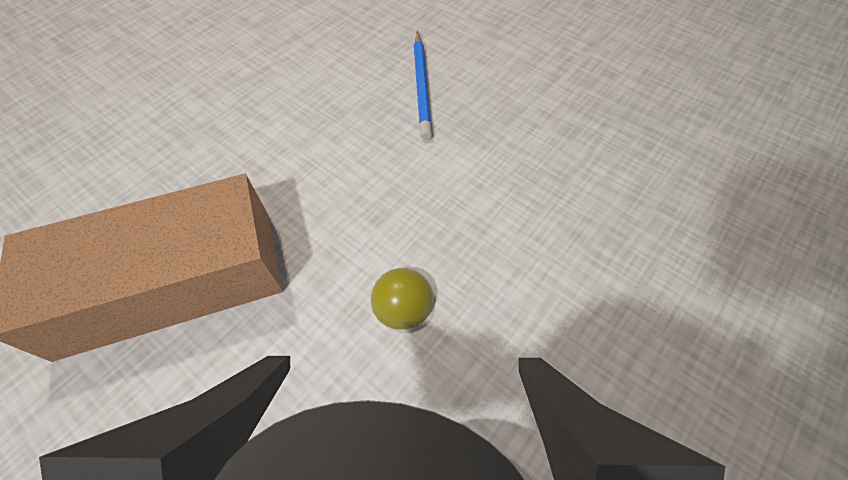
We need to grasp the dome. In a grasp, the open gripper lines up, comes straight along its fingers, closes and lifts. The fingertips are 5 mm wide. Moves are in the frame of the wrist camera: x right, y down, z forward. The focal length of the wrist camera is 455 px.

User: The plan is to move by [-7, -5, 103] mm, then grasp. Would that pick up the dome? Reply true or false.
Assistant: true

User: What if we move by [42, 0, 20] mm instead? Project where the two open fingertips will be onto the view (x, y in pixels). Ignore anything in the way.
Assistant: [416, 347] and [619, 349]

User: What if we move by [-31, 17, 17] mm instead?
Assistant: [221, 394] and [425, 396]

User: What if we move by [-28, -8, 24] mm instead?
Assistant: [236, 325] and [432, 326]

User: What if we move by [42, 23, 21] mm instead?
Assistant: [416, 406] and [617, 408]
